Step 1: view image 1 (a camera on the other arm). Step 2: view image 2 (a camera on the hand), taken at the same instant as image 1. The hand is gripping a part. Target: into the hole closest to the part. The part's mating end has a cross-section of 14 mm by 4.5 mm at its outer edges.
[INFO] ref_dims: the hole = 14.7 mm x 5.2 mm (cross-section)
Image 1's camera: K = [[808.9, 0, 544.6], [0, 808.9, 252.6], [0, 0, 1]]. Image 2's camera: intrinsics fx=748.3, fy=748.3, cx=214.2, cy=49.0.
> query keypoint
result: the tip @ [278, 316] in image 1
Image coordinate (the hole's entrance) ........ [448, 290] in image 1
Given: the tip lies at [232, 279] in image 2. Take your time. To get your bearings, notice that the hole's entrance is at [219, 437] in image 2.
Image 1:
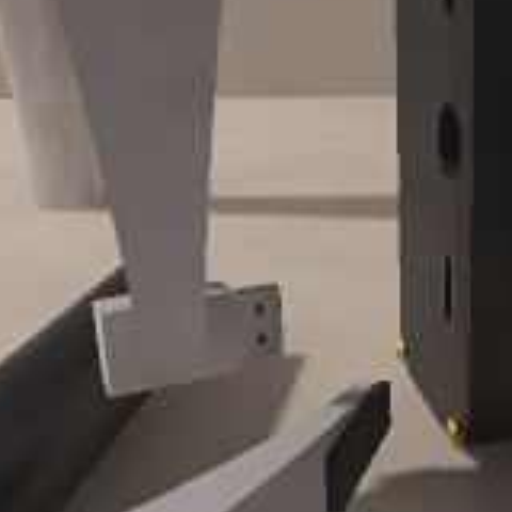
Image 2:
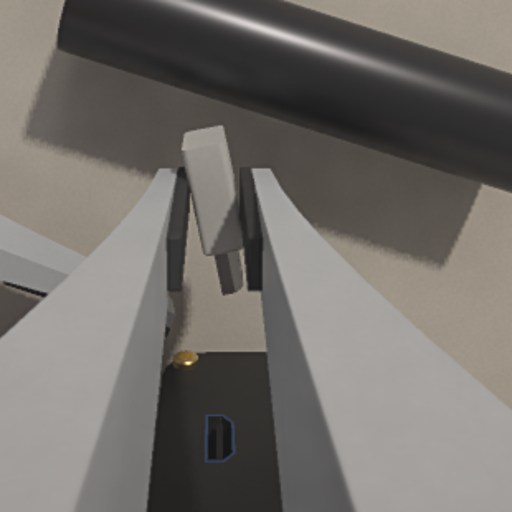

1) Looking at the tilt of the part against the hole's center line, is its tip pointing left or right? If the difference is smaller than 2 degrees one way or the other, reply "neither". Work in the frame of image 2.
Right
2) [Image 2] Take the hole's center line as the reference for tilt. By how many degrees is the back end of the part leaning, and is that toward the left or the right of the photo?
11.3°, toward the left.
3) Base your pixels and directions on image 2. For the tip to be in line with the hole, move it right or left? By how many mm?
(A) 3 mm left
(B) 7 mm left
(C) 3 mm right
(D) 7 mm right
A
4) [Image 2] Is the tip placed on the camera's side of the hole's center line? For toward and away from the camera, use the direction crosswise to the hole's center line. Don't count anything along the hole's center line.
No
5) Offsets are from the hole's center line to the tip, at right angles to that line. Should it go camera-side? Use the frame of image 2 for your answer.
Yes.
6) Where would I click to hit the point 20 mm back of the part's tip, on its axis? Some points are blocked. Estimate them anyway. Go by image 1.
[170, 336]
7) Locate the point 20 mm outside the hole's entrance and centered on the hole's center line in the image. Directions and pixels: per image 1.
[352, 300]
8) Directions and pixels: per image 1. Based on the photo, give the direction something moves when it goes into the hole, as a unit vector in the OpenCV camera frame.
[0.91, -0.09, 0.40]
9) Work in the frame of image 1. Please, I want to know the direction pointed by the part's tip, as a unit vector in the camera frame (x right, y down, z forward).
[0.81, -0.14, 0.56]
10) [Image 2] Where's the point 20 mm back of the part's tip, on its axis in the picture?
[214, 189]
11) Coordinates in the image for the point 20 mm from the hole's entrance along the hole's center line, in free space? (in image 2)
[219, 348]
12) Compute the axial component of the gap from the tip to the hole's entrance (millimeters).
34
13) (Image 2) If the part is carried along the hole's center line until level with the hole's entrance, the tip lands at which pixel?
[232, 429]
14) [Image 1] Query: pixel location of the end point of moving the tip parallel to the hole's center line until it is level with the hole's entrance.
[444, 297]
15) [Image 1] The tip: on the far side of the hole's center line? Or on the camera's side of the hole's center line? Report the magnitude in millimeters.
3 mm to the far side
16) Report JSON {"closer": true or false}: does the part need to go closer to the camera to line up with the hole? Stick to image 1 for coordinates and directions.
{"closer": true}
